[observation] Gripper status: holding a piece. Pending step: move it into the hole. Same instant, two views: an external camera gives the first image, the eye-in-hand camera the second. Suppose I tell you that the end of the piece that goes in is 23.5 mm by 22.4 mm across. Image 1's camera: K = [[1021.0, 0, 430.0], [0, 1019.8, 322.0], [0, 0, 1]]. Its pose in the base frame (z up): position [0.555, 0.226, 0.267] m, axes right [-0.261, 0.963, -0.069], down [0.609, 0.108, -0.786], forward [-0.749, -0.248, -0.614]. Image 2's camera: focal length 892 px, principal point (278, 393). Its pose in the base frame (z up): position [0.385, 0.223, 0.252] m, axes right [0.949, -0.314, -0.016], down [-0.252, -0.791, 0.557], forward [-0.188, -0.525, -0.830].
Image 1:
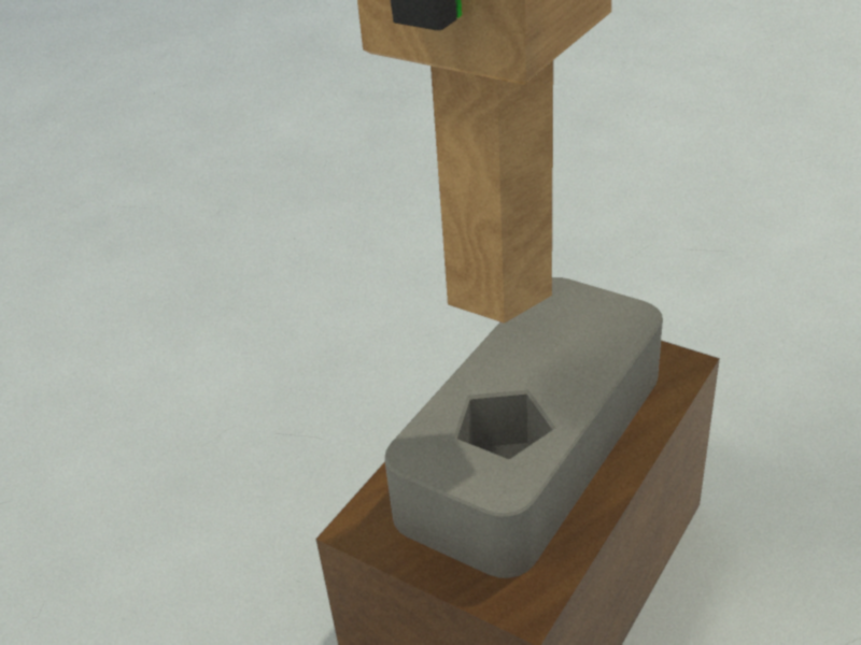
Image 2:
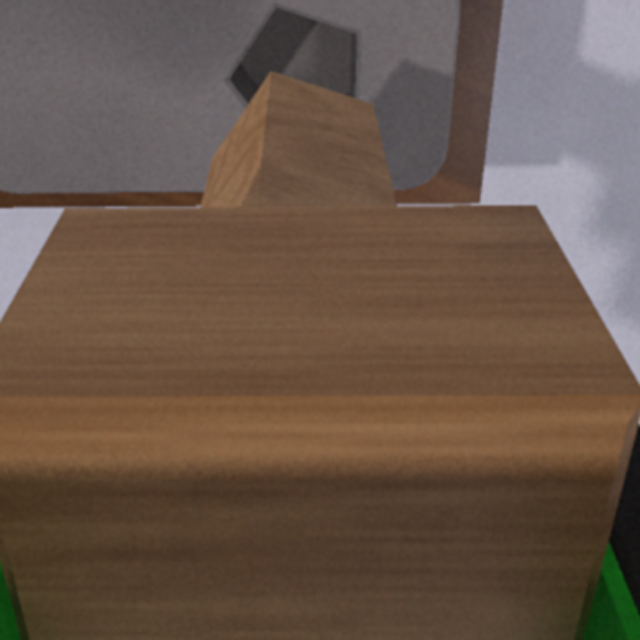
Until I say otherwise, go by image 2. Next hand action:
It's lined up and straight, so slide it straight in.
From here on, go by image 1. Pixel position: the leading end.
(497, 290)
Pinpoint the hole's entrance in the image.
(502, 421)
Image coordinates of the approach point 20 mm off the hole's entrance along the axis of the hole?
(500, 360)
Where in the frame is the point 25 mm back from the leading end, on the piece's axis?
(494, 195)
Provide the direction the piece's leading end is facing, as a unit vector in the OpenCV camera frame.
[0.07, 0.79, 0.61]
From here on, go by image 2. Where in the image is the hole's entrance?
(299, 79)
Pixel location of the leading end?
(299, 156)
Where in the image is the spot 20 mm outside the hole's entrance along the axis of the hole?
(299, 112)
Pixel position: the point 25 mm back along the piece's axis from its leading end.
(299, 228)
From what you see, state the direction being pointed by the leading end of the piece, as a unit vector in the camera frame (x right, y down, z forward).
[0.02, -0.56, 0.83]
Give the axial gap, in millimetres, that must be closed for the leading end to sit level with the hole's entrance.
41 mm
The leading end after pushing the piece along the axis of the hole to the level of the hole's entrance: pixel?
(299, 79)
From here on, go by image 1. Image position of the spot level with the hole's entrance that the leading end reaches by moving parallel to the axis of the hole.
(502, 421)
